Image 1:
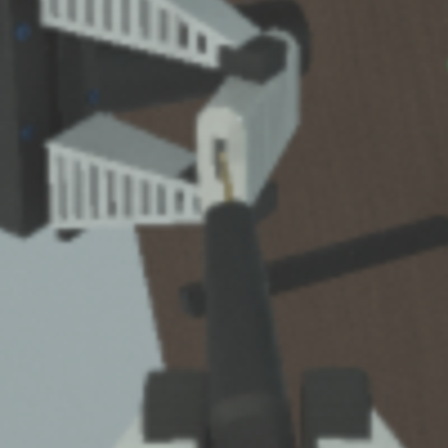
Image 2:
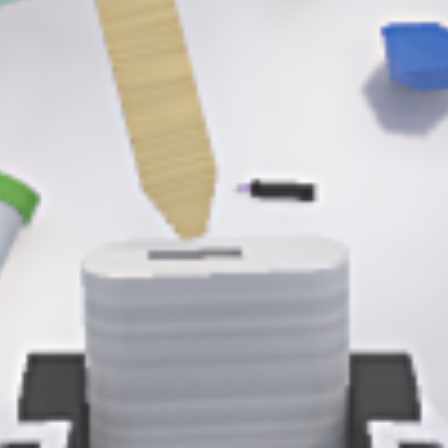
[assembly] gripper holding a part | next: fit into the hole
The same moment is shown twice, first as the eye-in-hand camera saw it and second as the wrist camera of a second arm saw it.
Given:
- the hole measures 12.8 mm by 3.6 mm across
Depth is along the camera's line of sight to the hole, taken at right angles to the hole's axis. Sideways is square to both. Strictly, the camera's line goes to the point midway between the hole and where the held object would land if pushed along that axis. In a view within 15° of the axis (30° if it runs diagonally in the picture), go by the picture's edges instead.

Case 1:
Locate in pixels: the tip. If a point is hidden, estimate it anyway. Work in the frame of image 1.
(225, 163)
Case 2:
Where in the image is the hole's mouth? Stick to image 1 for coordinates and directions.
(220, 159)
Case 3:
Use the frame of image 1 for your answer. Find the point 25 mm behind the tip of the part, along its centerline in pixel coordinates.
(228, 190)
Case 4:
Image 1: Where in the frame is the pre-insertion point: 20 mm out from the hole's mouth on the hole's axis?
(196, 194)
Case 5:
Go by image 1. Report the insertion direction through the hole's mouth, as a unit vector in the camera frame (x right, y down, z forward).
[0.27, -0.45, 0.85]
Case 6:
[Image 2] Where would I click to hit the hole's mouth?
(194, 254)
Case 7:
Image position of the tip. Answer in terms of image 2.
(194, 238)
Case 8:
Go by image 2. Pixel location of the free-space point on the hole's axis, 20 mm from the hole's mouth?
(191, 109)
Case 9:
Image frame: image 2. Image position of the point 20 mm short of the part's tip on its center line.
(159, 96)
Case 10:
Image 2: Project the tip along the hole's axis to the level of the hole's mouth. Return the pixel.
(194, 249)
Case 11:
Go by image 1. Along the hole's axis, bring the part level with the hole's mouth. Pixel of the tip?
(227, 160)
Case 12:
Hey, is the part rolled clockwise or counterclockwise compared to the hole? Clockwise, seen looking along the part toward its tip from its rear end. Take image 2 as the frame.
counterclockwise
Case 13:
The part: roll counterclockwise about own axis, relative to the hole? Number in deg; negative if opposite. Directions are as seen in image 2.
12.0
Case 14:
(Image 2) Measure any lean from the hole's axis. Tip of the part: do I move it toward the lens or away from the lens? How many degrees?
Away from the lens, 18.7°
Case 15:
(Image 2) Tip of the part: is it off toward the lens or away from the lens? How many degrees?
Toward the lens, 18.7°
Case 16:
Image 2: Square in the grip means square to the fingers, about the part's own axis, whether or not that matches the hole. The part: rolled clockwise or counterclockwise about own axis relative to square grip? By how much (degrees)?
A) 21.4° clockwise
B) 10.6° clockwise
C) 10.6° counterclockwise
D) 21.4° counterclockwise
C
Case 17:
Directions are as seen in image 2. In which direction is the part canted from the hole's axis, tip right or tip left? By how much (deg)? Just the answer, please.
12.7° right
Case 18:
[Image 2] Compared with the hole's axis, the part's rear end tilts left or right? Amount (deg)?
12.7° left
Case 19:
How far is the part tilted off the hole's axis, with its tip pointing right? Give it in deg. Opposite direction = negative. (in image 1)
-9.7
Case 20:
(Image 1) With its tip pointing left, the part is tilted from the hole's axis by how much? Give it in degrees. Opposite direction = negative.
9.7
